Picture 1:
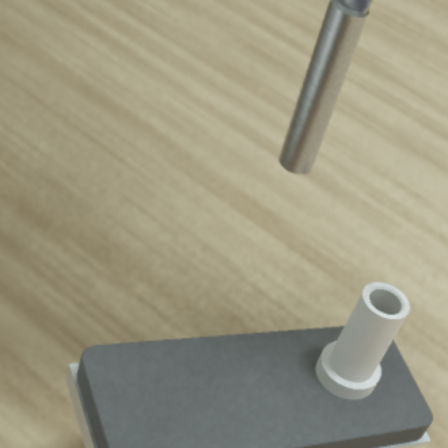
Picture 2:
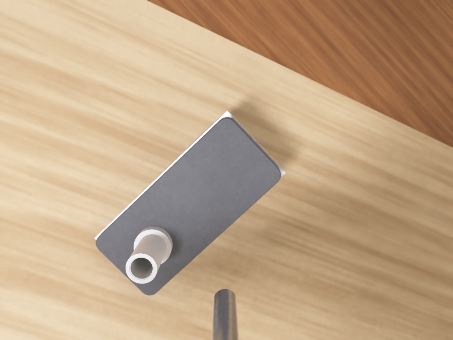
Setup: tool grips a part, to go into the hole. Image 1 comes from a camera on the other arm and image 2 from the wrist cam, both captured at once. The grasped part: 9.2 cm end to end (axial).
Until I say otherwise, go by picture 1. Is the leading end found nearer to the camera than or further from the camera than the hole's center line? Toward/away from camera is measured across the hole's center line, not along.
further
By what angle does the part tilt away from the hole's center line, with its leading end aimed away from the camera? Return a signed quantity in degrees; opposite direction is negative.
+3
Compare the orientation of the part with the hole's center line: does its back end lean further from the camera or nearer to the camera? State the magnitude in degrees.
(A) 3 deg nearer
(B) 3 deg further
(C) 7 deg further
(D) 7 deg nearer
A
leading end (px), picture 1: (294, 165)
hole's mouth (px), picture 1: (386, 300)
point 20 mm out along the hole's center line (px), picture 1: (419, 239)
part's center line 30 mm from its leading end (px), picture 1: (334, 51)
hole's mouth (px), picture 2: (141, 268)
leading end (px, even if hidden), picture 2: (225, 299)
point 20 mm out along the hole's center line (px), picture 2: (129, 290)
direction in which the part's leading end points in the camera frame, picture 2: [0.00, -0.13, 0.99]
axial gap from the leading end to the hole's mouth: 19.6 mm
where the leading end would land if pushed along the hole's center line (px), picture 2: (226, 276)
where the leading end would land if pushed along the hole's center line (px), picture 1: (269, 229)
